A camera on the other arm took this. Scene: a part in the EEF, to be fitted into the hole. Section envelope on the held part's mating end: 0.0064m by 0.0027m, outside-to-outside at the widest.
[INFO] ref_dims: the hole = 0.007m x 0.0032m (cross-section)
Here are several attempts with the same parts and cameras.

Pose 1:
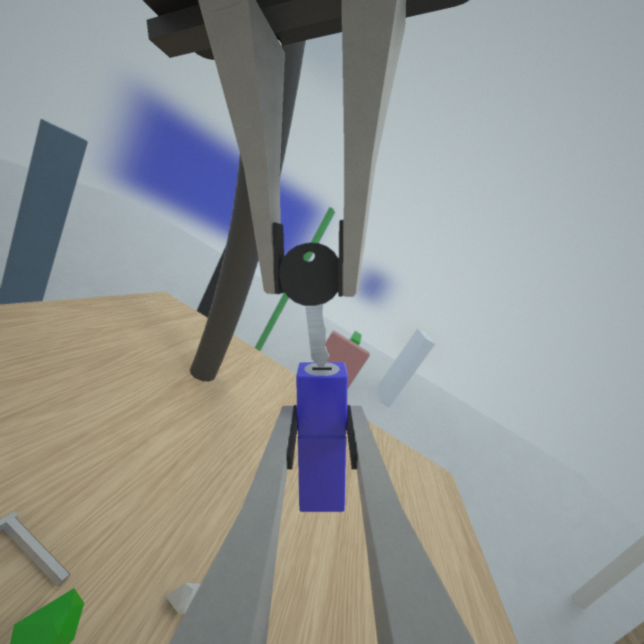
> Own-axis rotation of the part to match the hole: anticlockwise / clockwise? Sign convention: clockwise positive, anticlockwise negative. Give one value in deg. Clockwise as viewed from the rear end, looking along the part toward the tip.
-2.1
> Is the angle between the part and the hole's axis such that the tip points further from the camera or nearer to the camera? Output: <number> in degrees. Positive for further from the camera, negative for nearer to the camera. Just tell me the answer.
-10.6
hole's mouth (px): [321, 368]
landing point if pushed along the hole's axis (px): [321, 370]
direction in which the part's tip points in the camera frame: [0.11, 0.99, 0.04]
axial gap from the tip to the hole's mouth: 2 mm

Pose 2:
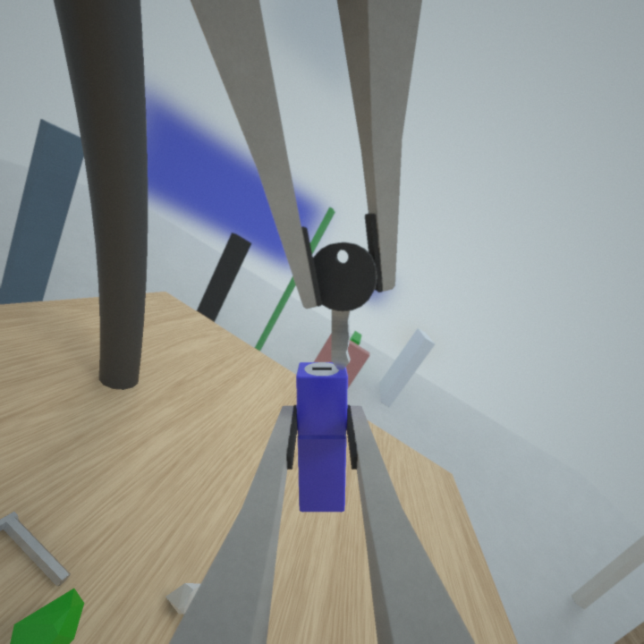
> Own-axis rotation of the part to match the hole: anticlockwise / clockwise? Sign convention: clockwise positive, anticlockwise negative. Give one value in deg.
-15.3
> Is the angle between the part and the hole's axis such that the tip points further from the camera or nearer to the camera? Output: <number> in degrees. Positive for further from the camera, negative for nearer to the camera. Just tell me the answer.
4.3
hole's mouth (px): [321, 368]
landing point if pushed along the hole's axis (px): [341, 370]
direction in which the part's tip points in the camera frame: [0.01, 0.96, 0.29]
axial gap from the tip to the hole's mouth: 1 mm

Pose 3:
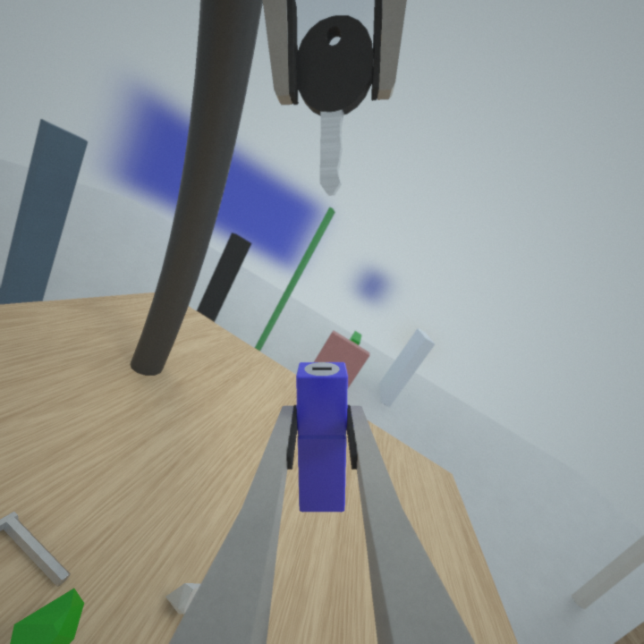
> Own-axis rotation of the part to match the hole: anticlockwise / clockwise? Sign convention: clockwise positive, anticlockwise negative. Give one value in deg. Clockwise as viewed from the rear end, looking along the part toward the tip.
-14.0
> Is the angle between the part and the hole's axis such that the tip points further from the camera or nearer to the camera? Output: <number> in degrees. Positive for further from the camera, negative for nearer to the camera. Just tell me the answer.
1.1
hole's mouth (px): [321, 368]
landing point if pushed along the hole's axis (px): [329, 371]
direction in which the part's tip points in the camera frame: [-0.02, 0.97, 0.24]
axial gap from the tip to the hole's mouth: 57 mm
